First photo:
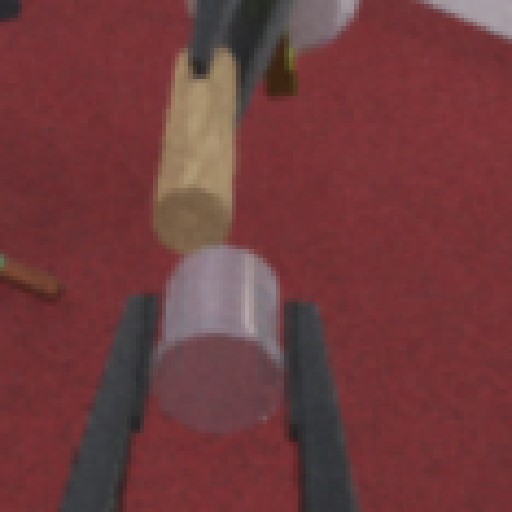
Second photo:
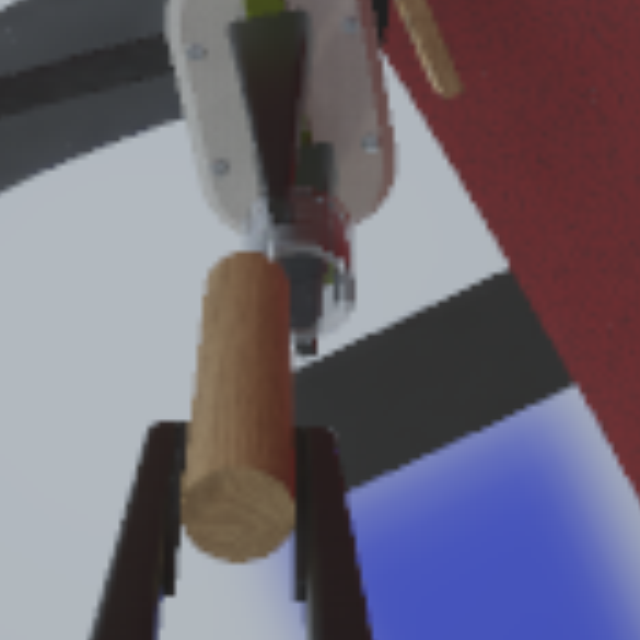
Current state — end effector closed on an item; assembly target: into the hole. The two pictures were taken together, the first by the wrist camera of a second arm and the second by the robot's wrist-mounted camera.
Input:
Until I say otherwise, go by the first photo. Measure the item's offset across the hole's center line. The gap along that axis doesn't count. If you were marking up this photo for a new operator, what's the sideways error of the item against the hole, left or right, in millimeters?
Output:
Left, 7 mm

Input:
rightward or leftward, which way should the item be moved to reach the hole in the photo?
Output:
rightward

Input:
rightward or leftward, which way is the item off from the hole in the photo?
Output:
leftward

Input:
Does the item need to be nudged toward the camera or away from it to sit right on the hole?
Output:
Away from it

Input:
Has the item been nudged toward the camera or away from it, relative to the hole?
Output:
Toward it

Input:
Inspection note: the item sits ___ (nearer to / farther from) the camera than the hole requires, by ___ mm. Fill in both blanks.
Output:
Nearer to, 9 mm
